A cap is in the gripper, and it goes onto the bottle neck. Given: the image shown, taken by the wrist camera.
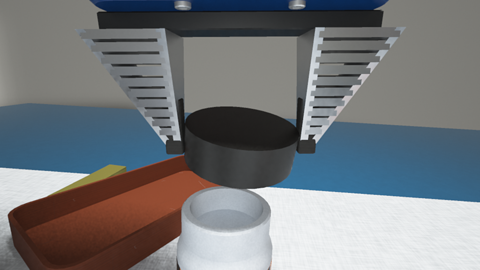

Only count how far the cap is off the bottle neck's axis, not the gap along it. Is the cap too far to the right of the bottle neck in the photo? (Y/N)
Y

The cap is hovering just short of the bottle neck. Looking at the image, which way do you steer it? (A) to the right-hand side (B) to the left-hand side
B

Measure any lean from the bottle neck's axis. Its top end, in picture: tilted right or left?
right

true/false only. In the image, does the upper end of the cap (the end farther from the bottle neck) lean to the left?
false

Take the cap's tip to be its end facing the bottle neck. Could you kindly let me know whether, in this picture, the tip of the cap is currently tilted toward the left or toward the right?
The tip is tilted toward the left.

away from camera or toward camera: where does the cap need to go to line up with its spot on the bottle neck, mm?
toward camera, 2.5 mm

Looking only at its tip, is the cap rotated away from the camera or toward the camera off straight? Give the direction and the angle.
Away from the camera, 10°
